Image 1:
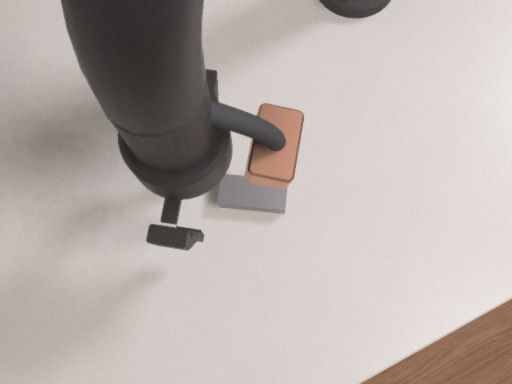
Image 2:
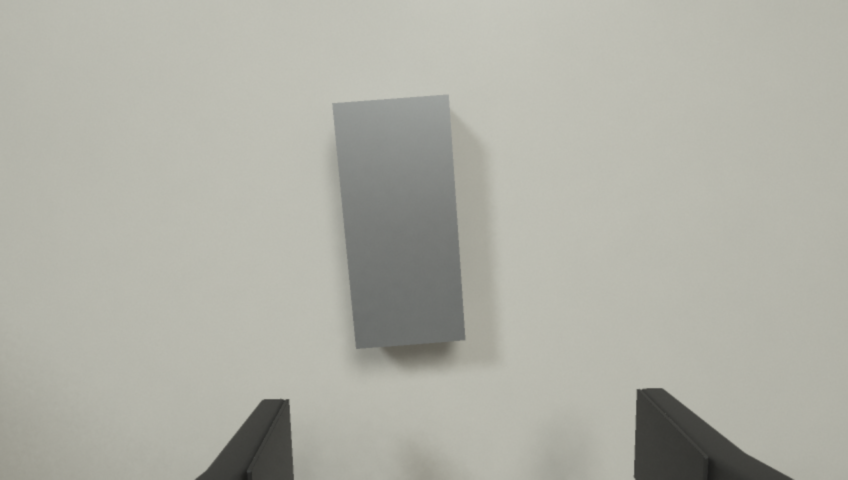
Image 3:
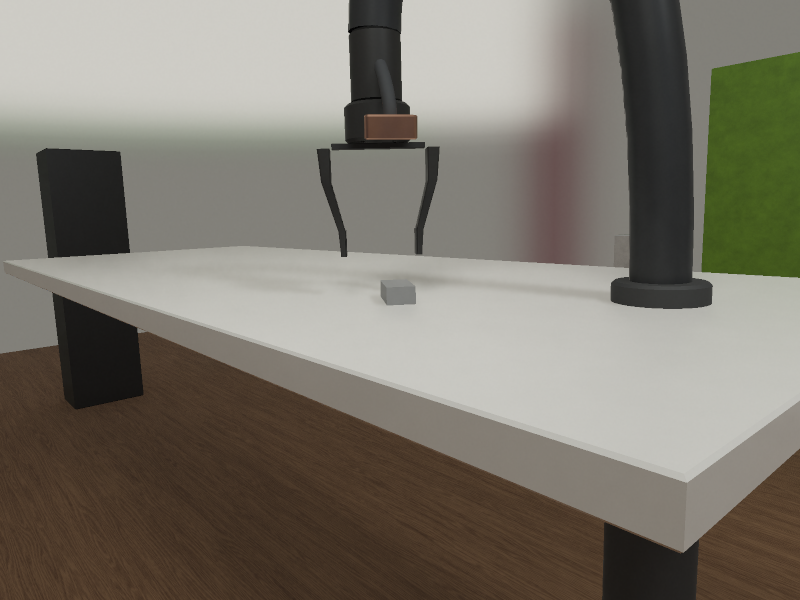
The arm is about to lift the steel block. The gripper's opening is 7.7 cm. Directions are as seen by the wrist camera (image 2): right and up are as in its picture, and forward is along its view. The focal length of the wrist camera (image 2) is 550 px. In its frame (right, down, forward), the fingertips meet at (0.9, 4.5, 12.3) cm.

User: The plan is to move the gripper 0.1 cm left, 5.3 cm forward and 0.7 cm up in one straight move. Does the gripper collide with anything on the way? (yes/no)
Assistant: yes

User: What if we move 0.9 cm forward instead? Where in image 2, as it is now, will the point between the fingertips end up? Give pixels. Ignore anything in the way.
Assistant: (461, 424)

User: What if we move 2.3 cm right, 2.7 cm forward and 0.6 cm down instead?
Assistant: (541, 426)

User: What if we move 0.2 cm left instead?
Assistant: (457, 438)
